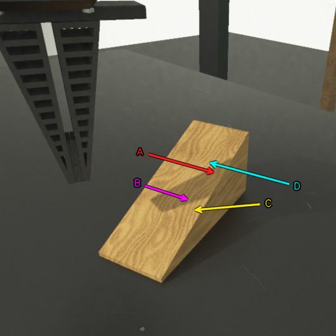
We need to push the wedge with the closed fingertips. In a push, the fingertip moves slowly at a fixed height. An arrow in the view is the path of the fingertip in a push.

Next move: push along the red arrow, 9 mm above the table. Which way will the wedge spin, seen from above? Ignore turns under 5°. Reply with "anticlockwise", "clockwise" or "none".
clockwise
